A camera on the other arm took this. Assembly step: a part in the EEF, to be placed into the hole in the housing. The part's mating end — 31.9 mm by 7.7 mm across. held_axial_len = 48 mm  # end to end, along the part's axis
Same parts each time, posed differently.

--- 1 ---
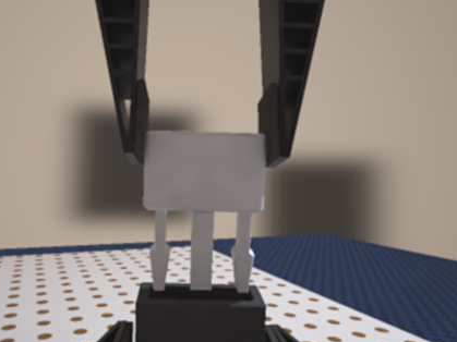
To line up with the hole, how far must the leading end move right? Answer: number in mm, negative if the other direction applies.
0.0
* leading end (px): [200, 285]
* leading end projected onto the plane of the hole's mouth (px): [199, 293]
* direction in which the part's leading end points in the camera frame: [-0.03, 1.00, 0.08]

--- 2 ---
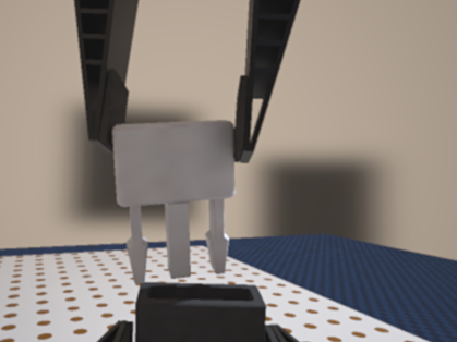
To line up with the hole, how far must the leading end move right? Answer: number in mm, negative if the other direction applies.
6.8
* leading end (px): [178, 272]
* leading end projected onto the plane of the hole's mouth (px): [178, 288]
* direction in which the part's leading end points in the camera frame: [0.03, 0.99, 0.16]

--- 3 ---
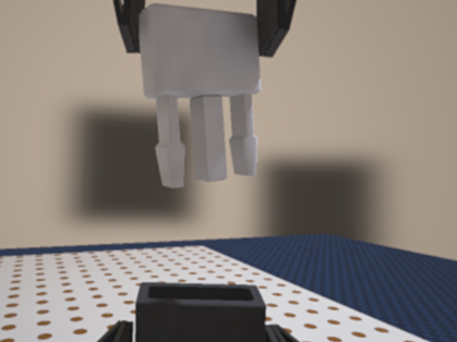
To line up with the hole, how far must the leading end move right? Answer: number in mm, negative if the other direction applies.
-2.2
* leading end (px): [210, 179]
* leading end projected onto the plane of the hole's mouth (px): [206, 297]
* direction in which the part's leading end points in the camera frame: [0.07, 0.99, 0.08]

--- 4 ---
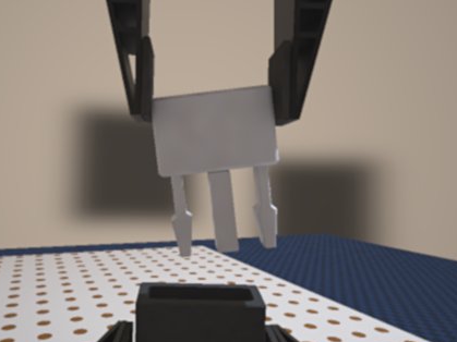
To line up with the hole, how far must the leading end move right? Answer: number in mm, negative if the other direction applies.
-7.9
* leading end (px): [226, 248]
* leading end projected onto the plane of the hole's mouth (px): [225, 294]
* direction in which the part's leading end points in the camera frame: [0.12, 0.99, 0.05]

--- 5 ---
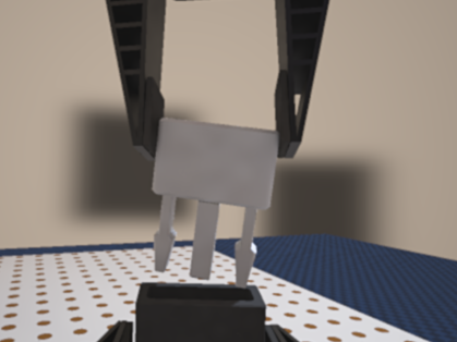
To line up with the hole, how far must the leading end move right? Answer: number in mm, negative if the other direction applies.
0.0
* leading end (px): [200, 274]
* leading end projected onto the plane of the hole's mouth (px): [200, 289]
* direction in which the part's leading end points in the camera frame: [-0.11, 0.99, 0.11]
